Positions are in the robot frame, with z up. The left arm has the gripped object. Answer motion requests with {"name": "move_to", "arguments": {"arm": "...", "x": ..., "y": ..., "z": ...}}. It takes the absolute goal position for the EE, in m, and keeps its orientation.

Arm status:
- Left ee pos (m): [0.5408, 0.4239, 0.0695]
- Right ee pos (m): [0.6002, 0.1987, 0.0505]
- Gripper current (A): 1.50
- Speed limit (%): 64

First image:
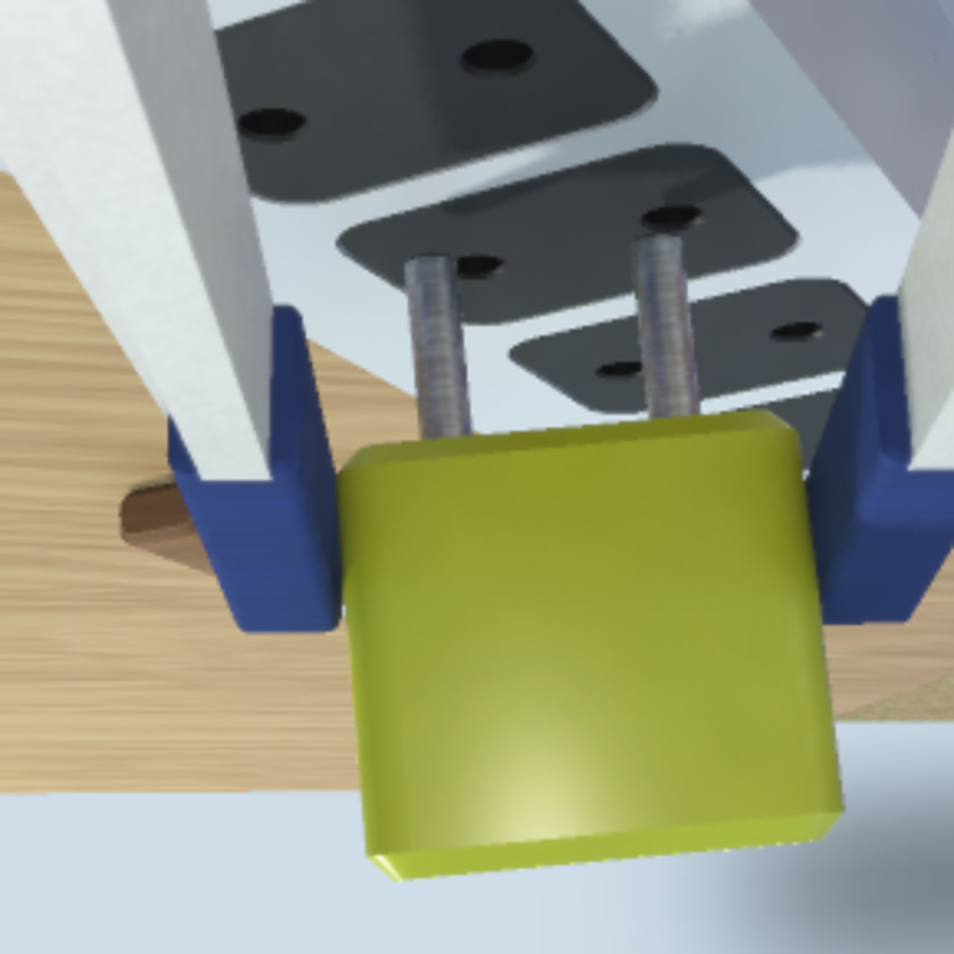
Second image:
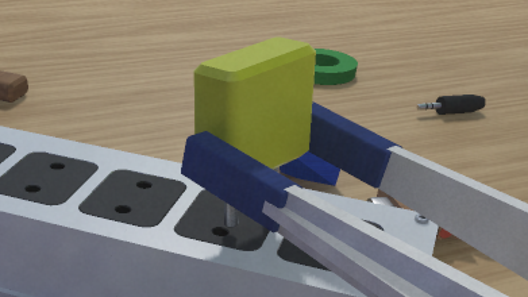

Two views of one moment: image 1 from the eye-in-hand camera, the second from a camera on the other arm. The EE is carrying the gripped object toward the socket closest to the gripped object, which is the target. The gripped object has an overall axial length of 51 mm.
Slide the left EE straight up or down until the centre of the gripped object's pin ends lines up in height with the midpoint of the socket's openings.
{"name": "move_to", "arguments": {"arm": "left", "x": 0.5408, "y": 0.4239, "z": 0.0665}}
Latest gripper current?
1.50 A
